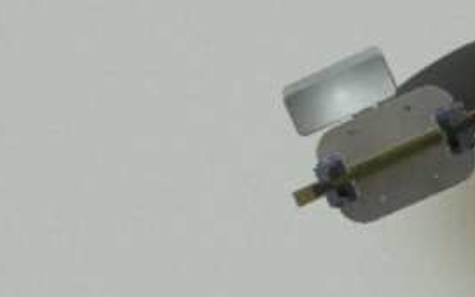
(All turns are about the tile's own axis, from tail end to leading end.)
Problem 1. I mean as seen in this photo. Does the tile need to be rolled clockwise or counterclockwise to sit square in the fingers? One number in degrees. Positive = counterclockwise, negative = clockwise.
0
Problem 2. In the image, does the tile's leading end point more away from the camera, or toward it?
Toward
